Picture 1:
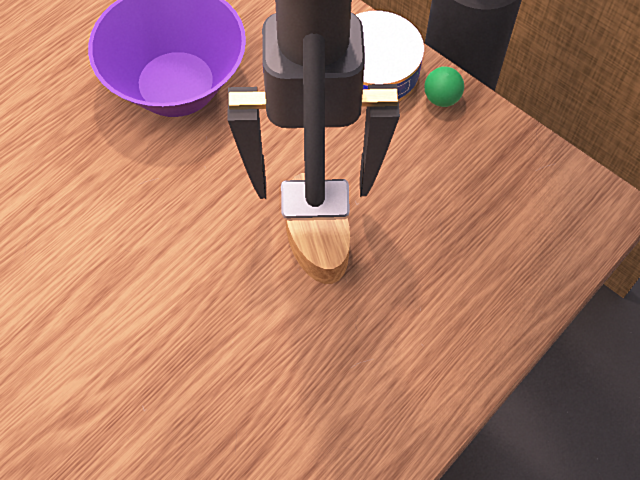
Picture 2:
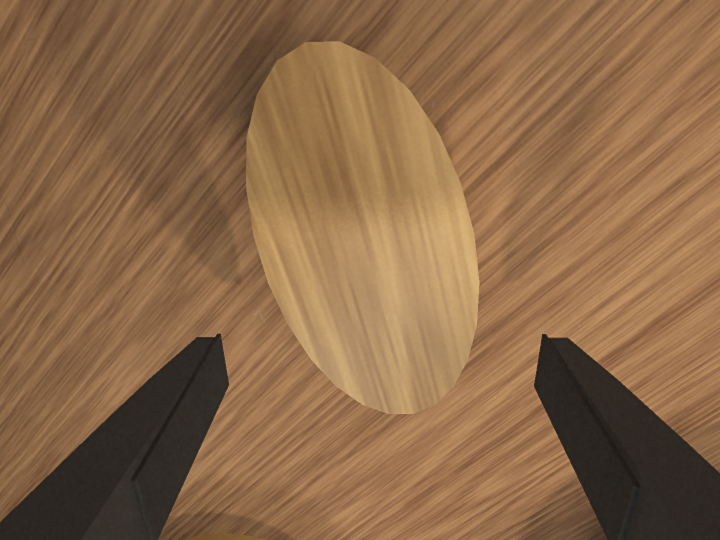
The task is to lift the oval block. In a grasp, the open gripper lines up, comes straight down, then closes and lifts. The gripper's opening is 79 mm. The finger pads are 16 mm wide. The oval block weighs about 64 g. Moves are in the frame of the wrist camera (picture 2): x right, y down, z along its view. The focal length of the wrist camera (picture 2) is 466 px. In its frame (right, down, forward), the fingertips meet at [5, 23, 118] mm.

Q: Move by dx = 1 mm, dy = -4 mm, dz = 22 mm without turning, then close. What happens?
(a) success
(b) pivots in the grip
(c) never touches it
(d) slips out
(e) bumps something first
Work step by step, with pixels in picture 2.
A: Open fingertips: [248, 333] and [512, 333]
Their height above the table: 10 mm
Way in: clear.
The fingers overlap it by 19 mm from their tips.
Width at the pads: 42 mm
Once gripped, the pads press on it about 15° from head-on.
Weight: about 64 g
Center of mass: [368, 237], 32 mm horizontally from the middle of where it's gripped
The pads can hold that.
Answer: a
